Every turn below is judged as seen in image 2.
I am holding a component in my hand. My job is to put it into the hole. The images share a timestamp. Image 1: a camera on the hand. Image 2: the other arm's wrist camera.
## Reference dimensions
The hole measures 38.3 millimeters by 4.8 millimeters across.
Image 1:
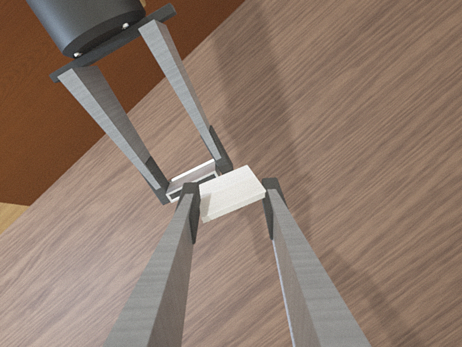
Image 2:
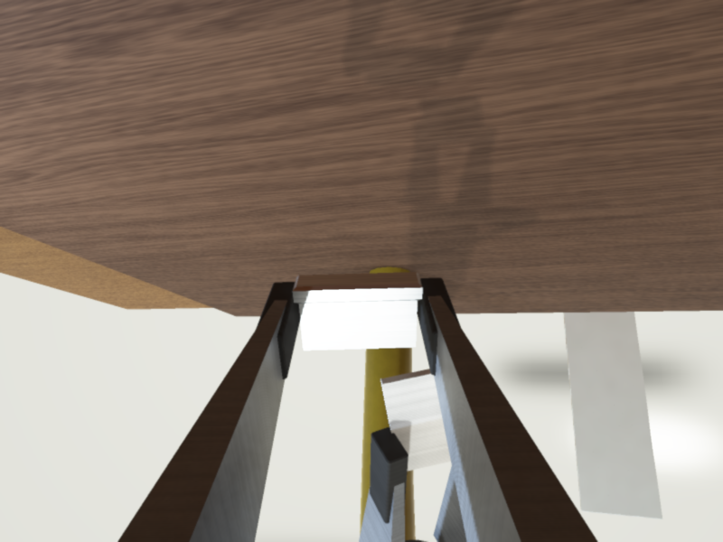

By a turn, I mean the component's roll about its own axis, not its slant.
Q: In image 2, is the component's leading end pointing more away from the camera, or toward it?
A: Toward

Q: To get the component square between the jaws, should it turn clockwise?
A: No
